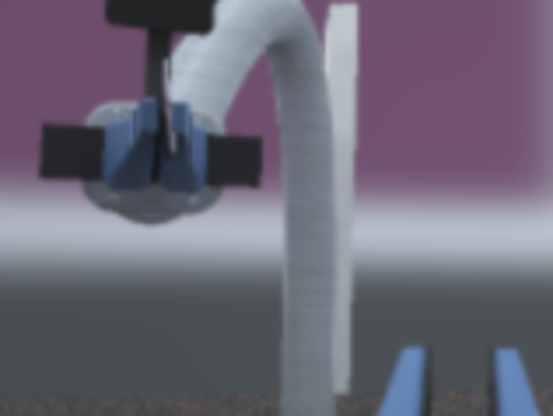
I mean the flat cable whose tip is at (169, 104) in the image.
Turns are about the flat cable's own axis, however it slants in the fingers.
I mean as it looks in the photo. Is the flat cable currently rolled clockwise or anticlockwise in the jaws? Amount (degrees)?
anticlockwise, 7°
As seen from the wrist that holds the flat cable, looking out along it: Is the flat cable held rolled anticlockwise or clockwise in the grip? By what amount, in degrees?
clockwise, 7°
